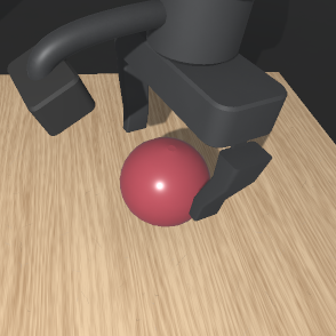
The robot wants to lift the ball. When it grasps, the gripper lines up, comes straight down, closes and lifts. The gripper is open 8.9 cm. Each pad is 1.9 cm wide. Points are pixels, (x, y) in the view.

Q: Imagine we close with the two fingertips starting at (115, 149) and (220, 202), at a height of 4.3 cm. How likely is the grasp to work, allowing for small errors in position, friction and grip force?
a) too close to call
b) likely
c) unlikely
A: b
